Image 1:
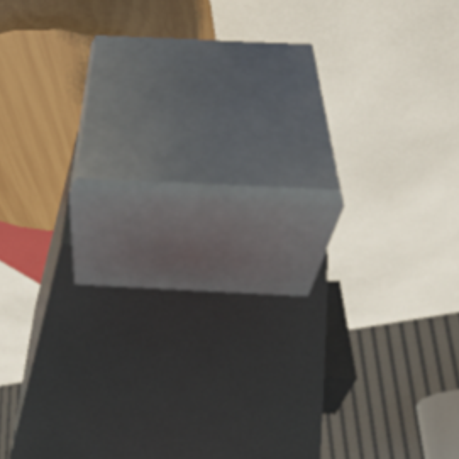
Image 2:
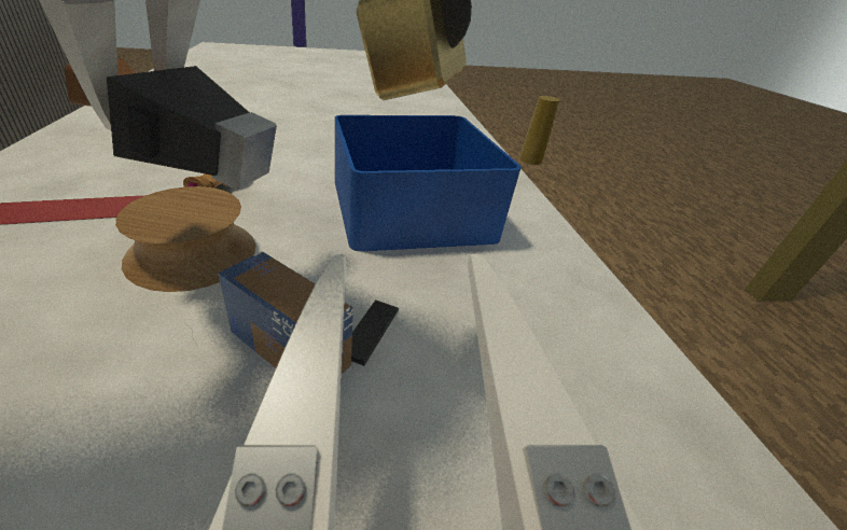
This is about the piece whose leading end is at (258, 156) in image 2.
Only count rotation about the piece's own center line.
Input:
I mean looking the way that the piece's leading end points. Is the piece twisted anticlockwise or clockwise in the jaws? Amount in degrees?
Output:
3.9 degrees anticlockwise
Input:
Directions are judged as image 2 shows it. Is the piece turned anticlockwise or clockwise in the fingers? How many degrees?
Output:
3.9 degrees clockwise
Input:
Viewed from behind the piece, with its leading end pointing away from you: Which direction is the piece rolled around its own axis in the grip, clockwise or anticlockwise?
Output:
anticlockwise
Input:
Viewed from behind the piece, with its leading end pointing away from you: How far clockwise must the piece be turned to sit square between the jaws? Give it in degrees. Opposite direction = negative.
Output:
+3.9
